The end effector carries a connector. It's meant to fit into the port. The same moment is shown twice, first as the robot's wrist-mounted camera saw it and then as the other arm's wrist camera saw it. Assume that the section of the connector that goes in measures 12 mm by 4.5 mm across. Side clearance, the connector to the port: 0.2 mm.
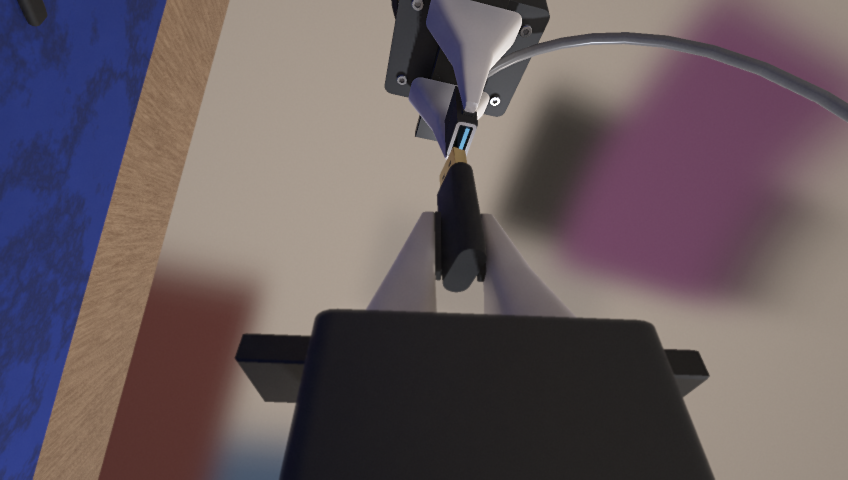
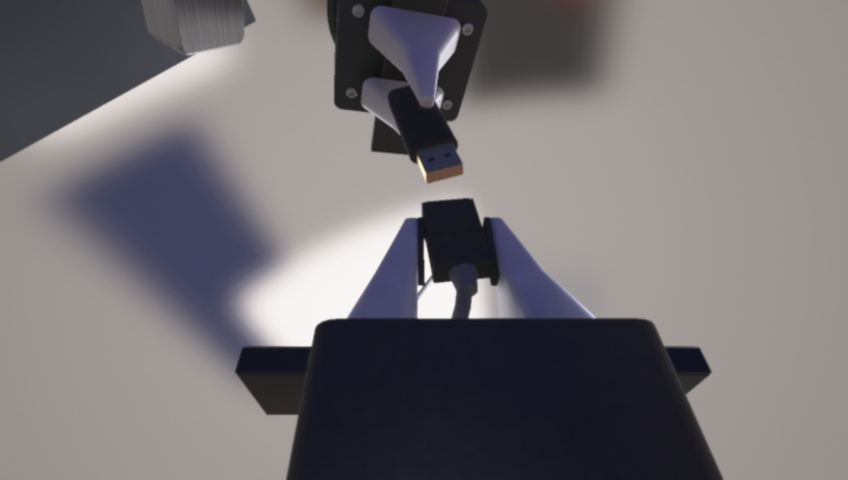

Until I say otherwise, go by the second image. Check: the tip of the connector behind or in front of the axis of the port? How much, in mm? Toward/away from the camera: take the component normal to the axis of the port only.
2.9 mm in front
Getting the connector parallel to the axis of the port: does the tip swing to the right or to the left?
left
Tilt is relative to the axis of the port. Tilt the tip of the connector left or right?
Left
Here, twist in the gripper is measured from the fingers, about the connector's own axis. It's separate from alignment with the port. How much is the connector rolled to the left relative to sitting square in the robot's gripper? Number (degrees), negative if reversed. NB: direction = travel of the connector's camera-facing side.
19
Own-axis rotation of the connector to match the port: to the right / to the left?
right
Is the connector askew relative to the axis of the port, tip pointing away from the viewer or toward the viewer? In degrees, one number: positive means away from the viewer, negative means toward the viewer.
2
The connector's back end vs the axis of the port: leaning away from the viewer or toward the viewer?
toward
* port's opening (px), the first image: (461, 141)
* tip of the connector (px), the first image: (452, 163)
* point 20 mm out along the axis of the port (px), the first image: (463, 177)
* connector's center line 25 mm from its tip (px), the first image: (457, 208)
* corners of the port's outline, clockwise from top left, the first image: (459, 124), (473, 127), (462, 156), (449, 153)
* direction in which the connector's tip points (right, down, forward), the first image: [0.01, -0.67, 0.74]
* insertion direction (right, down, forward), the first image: [0.03, -0.75, 0.66]
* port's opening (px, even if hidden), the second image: (446, 208)
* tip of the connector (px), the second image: (444, 174)
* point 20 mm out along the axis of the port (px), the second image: (435, 167)
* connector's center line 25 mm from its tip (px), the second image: (424, 130)
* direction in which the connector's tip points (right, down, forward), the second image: [0.24, 0.72, -0.65]
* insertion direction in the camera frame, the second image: [0.13, 0.74, -0.66]
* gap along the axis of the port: 12.0 mm
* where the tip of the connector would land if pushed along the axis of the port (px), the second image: (452, 200)
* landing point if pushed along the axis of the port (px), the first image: (451, 142)
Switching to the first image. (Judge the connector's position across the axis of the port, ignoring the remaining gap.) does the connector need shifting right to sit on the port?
yes
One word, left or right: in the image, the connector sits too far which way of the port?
left
